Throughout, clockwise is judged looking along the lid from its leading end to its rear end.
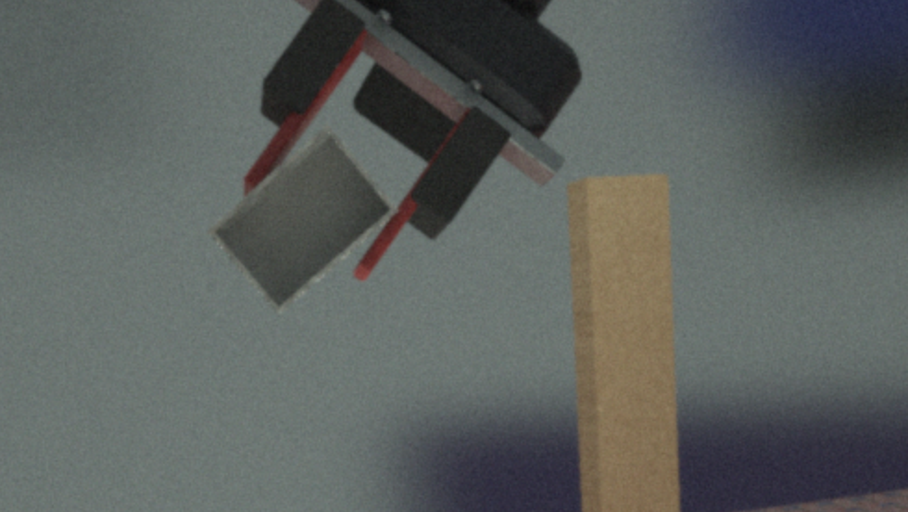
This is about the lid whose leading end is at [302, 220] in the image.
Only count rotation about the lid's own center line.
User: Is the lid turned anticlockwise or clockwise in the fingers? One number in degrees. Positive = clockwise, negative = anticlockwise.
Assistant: 14
